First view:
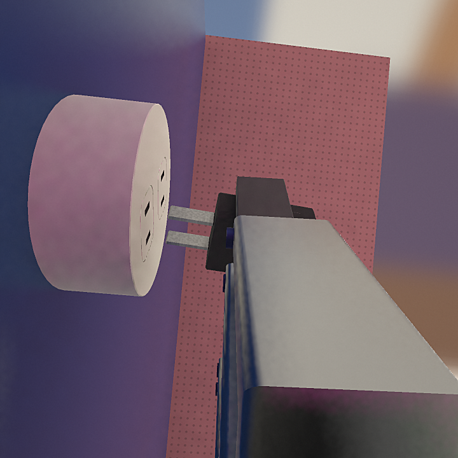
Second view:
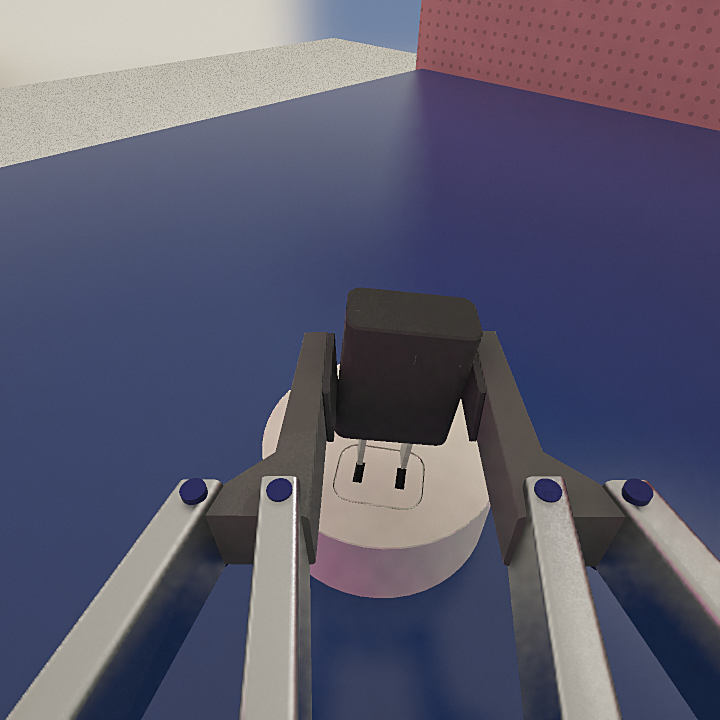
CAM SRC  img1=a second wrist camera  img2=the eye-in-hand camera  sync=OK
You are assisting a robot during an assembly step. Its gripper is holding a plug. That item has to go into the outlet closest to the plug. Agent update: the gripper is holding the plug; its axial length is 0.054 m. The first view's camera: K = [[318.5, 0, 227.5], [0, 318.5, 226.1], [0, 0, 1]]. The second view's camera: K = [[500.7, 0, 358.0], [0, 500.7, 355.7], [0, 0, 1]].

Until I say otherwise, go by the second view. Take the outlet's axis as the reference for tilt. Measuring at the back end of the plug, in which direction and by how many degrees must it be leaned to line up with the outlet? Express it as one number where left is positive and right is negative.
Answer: +5°
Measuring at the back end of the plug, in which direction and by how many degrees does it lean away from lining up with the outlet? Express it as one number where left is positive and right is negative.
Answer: -5°
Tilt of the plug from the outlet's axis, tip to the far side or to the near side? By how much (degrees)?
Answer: 0°
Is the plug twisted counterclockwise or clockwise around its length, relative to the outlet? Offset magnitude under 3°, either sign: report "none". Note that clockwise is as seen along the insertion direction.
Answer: Counterclockwise
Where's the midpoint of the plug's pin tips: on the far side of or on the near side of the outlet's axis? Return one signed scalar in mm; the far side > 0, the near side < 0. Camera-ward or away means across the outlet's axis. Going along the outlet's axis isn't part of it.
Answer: +0.5
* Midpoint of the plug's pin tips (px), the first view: (168, 224)
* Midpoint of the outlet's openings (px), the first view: (147, 223)
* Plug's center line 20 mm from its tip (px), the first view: (219, 233)
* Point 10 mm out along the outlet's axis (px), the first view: (174, 226)
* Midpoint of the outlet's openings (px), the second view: (379, 475)
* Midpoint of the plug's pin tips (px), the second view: (381, 458)
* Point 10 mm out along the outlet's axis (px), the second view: (381, 454)
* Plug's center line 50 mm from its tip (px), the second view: (411, 323)
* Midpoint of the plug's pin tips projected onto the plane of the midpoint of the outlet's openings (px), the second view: (379, 474)
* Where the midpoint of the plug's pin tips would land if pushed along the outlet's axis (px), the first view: (147, 223)
